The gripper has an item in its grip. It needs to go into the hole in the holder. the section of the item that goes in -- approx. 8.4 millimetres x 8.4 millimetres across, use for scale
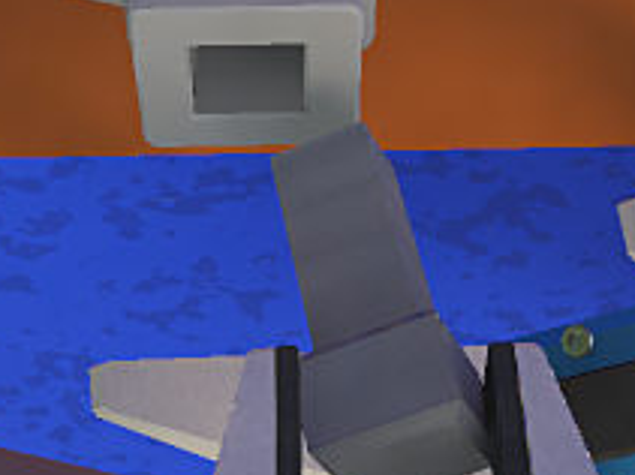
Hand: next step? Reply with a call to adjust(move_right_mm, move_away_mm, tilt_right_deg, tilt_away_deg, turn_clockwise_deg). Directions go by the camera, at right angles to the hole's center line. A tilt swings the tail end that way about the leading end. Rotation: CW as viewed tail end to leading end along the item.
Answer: adjust(-7.1, -4.3, -10, 0, 20)

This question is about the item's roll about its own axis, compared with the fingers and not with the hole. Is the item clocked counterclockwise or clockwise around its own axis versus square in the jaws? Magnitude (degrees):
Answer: 20° counterclockwise

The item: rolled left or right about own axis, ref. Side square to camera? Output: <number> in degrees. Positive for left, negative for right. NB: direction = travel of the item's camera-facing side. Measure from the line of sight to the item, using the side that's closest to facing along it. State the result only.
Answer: 12
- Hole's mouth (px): [248, 82]
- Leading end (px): [332, 163]
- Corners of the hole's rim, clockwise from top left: [188, 48], [304, 46], [304, 115], [195, 117]
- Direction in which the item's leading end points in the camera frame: [-0.19, -0.73, 0.66]
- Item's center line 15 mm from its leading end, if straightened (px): [339, 321]
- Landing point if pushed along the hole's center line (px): [330, 111]
